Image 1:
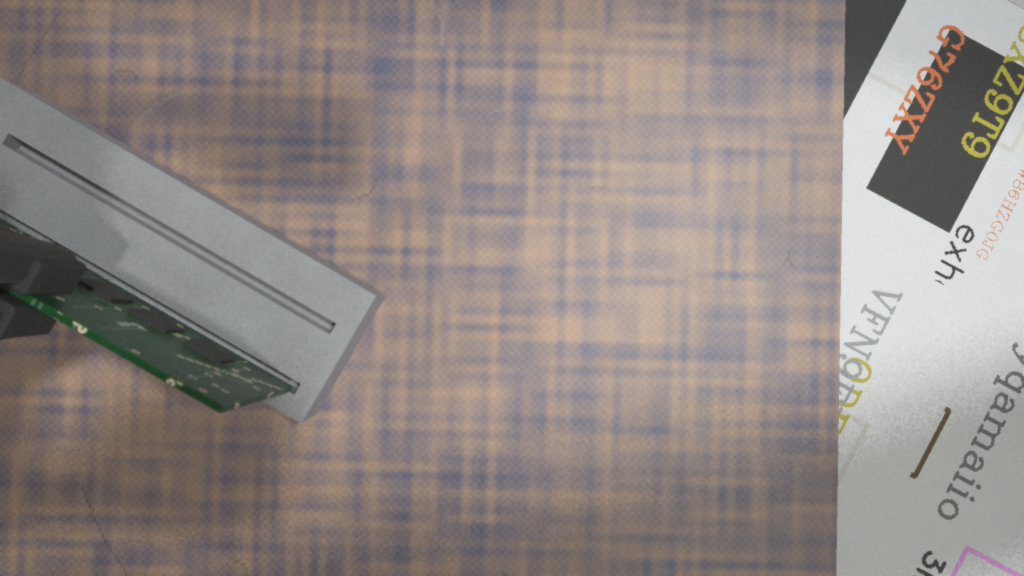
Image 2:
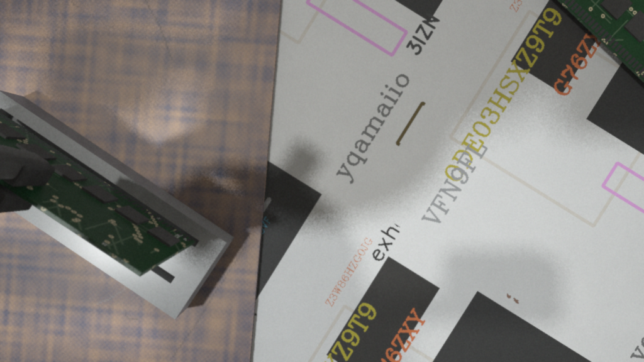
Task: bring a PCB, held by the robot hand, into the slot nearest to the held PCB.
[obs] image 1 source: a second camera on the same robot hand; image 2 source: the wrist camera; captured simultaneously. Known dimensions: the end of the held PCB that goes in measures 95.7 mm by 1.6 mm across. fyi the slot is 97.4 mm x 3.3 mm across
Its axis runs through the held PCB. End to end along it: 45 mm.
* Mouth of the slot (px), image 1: [133, 294]
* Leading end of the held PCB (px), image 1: [127, 294]
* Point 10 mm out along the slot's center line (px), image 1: [110, 293]
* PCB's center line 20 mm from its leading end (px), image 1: [79, 289]
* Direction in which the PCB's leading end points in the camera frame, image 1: [-0.04, 0.06, 1.00]
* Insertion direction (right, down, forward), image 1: [-0.01, 0.01, 1.00]
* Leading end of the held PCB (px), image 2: [94, 177]
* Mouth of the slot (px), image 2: [97, 177]
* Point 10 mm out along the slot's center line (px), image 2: [83, 177]
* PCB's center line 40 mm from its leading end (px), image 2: [19, 183]
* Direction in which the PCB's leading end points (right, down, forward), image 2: [0.04, -0.06, 1.00]
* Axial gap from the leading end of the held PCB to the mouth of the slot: 2.4 mm
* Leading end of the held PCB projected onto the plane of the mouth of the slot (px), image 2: [98, 177]
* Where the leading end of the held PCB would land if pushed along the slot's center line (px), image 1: [133, 294]
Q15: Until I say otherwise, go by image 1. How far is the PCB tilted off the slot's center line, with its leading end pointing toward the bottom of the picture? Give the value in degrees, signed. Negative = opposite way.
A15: 3
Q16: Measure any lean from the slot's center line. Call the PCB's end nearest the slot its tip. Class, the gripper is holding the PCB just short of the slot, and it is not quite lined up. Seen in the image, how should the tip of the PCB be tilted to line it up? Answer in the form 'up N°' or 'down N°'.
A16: up 3°
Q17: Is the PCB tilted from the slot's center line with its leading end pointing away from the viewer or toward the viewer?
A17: Away
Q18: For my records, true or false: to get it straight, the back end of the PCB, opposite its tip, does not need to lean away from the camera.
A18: False
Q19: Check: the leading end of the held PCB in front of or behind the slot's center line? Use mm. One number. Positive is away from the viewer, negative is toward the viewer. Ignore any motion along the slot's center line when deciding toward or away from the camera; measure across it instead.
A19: 0.1
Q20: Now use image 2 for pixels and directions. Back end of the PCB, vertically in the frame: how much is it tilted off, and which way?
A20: 3°, down
